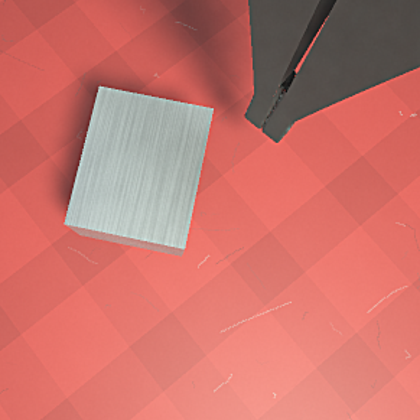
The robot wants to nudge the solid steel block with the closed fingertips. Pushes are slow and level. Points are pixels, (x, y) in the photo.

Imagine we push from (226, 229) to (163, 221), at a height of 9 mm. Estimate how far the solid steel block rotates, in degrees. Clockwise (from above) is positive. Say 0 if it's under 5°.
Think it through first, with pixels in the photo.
In the photo, it goes mostly left.
The center of mass is at (142, 175). Projected to the push's height, it's at (143, 179).
The push's line passes below the center of mass.
Pushing left, below the center of mass, turns it clockwise.
Answer: 24
